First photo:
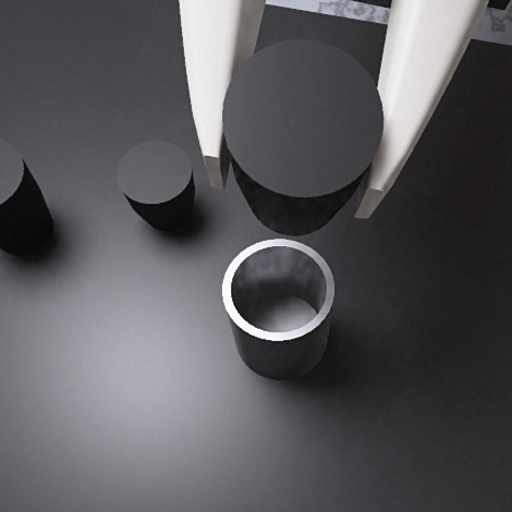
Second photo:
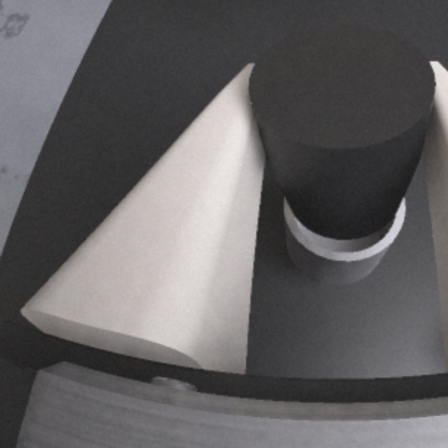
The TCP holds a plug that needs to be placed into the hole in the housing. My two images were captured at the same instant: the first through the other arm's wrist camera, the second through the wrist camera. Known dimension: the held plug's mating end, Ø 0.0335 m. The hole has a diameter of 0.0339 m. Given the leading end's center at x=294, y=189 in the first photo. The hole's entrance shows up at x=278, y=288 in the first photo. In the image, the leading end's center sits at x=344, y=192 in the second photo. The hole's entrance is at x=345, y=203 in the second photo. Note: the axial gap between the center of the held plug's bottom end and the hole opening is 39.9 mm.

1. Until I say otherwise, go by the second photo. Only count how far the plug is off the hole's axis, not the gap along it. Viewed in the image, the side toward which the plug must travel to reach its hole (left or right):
Right
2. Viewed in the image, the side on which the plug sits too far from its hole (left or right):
Left
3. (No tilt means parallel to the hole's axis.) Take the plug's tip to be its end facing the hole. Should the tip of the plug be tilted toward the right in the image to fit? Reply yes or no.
no
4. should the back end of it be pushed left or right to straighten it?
right
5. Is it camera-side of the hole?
Yes.
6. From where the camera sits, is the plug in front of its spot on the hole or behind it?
in front
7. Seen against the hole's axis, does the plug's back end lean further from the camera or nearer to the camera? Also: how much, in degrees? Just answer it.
12° further
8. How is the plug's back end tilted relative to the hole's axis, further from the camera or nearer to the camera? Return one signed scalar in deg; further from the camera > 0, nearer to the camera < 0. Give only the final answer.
12
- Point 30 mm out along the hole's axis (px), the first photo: x=275, y=241
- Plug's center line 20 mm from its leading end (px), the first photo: x=298, y=156
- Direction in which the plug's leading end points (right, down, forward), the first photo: [-0.03, 0.04, 1.00]
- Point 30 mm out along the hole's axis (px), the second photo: x=354, y=166
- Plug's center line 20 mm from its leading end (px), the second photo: x=343, y=139
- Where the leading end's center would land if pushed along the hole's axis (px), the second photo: x=333, y=236
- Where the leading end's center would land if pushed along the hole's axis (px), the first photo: x=294, y=261
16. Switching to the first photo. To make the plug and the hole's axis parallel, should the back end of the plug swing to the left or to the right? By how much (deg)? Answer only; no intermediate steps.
3° left
